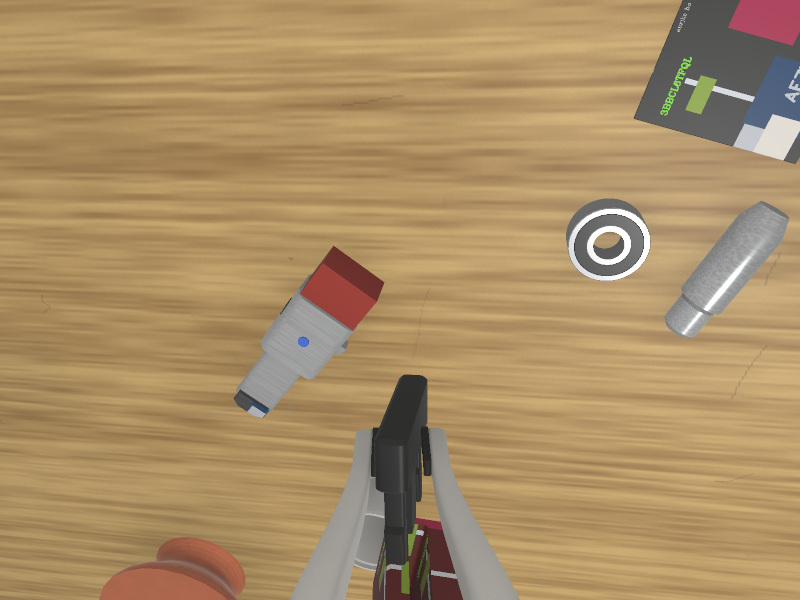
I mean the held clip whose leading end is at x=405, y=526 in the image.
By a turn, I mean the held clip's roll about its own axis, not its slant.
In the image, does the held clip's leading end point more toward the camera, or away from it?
Away
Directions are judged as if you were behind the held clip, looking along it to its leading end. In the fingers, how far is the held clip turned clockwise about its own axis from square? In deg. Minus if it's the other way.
10.7
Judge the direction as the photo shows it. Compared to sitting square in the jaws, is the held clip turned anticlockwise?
No
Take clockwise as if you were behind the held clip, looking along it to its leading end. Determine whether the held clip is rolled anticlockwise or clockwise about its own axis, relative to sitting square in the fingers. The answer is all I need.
Clockwise
